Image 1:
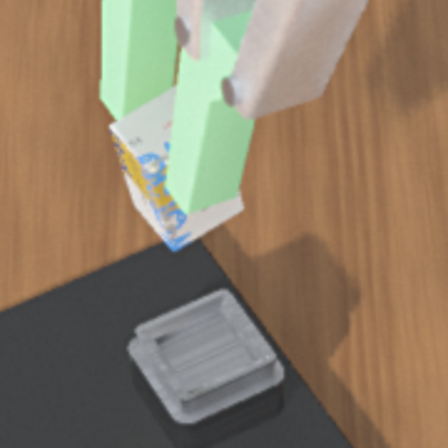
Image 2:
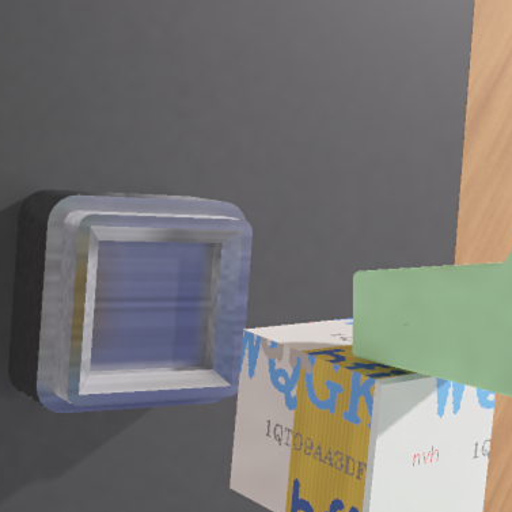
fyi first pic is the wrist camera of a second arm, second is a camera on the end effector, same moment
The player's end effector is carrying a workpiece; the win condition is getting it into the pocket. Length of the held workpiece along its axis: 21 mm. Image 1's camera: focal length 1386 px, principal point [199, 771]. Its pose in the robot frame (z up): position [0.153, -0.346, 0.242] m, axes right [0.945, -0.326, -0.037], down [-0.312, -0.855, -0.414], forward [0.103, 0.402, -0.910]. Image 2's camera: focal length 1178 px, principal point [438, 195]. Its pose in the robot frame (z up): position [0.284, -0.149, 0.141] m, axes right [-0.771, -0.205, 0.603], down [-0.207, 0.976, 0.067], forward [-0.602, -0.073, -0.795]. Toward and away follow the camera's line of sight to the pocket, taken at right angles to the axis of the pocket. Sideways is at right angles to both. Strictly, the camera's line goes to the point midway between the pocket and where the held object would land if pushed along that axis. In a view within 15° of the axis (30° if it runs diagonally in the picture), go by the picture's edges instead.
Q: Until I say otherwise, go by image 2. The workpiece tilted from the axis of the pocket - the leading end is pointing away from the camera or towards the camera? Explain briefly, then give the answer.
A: If it were straight, the workpiece would be seen about 33° from end-on
It's seen about 43° from end-on
Its tail end leans 43 - 33 = 10° away from the camera, so its leading end points towards the camera
Final answer: Towards

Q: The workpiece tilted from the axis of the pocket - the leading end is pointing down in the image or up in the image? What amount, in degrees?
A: 1° up

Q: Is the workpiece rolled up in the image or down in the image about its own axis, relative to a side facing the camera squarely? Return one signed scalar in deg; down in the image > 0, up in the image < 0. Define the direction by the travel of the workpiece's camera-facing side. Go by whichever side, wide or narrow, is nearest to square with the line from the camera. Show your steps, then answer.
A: Across its leading end, its midline runs from [291, 468] to [304, 326]
Square to the camera, that would run from [267, 467] to [327, 329]
So it's rolled about 24° down in the image
Final answer: 24
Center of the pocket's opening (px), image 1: [205, 343]
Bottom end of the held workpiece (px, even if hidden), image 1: [188, 208]
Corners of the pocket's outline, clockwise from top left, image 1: [153, 332], [220, 303], [257, 354], [189, 385]
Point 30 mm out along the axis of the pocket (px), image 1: [200, 242]
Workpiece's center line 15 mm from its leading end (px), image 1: [172, 149]
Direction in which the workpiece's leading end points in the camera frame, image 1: [0.20, 0.40, 0.89]
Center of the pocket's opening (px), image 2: [164, 309]
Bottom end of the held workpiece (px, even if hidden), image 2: [297, 397]
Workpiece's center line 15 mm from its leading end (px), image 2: [393, 438]
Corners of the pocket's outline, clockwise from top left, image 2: [104, 241], [228, 244], [219, 372], [95, 378]
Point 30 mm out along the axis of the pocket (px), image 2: [277, 348]
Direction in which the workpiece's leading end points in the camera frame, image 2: [-0.71, -0.15, 0.69]
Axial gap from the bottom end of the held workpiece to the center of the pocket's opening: 35.1 mm
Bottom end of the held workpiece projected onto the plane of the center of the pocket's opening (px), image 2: [161, 343]
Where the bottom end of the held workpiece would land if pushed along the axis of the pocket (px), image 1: [195, 330]

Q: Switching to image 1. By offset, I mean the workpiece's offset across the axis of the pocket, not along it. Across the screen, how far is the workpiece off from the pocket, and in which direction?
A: 1.9 mm to the left

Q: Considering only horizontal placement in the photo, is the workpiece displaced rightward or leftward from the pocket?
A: It's displaced leftward.
